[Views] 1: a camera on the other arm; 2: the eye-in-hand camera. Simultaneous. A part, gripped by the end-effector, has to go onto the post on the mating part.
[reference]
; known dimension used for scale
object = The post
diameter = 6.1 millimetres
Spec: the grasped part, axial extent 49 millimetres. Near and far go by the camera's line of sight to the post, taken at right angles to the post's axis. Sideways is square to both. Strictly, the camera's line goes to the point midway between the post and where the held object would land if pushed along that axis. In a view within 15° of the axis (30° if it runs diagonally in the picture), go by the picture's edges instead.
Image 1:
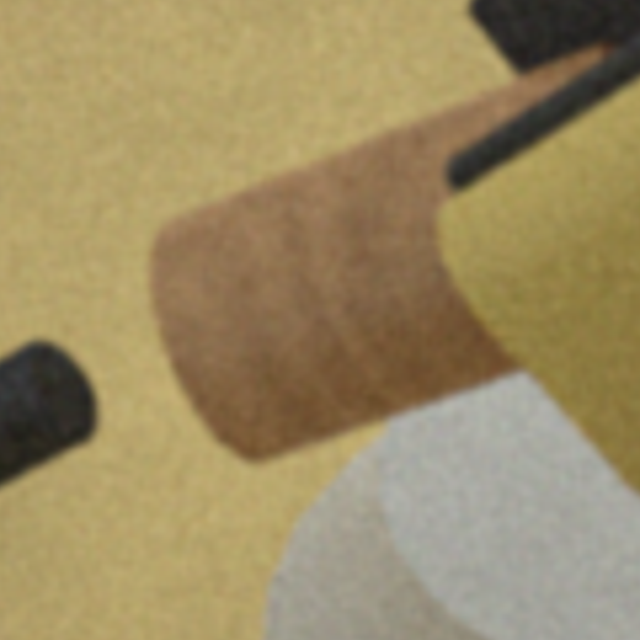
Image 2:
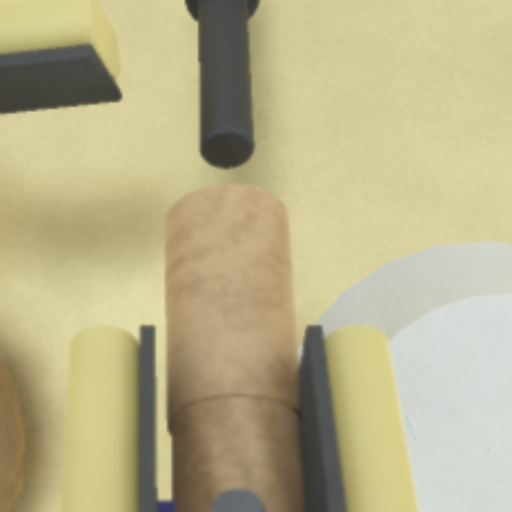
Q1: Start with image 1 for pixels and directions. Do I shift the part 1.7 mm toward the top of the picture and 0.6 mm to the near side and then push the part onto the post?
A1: No. Swing the part's rear end 7 degrees toward the top of the picture and 5 degrees to the near side, pivoting on its leading end. Then make that move, and guide it straight on.

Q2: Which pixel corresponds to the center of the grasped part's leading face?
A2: (216, 342)

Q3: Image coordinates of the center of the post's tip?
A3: (64, 388)

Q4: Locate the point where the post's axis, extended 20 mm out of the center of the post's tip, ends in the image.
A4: (371, 218)

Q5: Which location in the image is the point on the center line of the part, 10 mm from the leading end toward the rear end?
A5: (390, 277)

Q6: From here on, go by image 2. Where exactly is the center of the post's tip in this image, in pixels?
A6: (226, 150)

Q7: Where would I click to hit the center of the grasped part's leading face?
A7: (226, 220)

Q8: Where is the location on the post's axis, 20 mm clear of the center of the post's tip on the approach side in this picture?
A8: (230, 288)

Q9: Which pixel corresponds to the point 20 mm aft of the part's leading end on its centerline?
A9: (233, 387)

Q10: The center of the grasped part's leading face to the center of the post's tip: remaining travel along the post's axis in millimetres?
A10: 8.9 mm

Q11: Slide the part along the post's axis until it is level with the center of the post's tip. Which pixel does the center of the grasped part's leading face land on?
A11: (224, 162)

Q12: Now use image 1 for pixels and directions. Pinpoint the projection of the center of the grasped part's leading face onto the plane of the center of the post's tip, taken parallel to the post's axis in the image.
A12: (86, 413)
